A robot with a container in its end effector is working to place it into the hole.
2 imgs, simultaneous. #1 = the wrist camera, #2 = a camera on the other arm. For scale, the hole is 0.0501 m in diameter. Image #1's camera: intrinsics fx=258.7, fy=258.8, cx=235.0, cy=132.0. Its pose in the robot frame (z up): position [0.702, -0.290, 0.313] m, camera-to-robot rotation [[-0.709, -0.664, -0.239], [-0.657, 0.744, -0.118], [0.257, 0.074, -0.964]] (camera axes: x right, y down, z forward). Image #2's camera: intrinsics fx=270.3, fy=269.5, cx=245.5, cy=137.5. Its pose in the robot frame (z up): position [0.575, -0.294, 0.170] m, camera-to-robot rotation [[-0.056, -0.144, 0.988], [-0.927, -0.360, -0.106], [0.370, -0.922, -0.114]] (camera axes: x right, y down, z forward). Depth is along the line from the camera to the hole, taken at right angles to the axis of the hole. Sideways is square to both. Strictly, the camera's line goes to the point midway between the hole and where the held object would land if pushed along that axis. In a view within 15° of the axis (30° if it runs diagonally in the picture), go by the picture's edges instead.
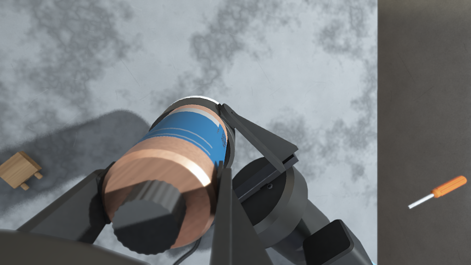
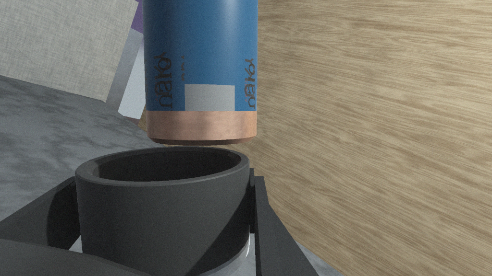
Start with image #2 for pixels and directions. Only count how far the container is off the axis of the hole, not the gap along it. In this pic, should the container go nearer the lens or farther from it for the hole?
Nearer
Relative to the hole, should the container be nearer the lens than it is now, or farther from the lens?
Nearer
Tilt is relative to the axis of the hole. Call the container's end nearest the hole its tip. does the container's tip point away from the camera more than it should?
no
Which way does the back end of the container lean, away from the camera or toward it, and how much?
Away from the camera, 2 degrees.
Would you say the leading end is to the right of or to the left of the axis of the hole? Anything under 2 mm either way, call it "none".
right
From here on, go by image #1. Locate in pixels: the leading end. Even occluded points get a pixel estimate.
(194, 136)
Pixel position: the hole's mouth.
(190, 150)
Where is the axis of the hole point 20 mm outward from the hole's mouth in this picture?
(184, 164)
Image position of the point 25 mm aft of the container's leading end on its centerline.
(186, 151)
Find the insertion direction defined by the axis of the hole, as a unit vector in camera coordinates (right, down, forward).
[0.01, -0.34, 0.94]
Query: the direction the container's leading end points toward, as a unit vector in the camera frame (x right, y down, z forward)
[0.03, -0.31, 0.95]
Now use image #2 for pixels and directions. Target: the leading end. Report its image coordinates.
(203, 139)
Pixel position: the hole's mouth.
(169, 159)
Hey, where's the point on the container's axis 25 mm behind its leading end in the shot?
(202, 74)
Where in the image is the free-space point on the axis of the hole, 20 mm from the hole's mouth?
(167, 105)
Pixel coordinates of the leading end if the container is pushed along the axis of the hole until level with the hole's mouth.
(203, 156)
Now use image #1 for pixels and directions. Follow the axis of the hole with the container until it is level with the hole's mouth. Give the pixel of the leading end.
(196, 132)
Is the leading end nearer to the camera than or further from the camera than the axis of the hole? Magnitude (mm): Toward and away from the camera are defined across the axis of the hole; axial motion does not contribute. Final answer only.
13.3 mm nearer
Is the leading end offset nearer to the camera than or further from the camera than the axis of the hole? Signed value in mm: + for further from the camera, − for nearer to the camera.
-13.3
